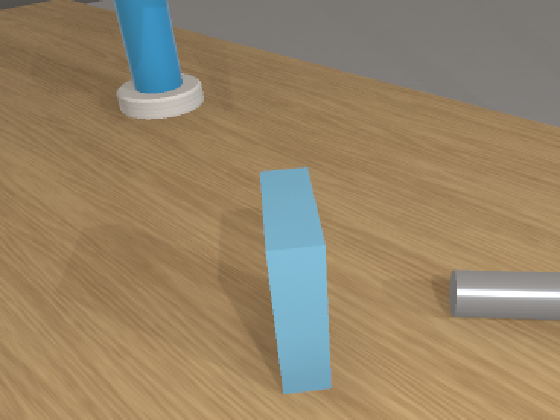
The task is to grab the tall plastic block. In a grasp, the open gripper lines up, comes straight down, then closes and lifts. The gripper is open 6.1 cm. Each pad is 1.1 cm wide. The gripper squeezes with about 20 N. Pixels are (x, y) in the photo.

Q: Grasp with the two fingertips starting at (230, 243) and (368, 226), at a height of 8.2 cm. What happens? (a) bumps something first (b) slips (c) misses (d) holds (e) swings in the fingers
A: d
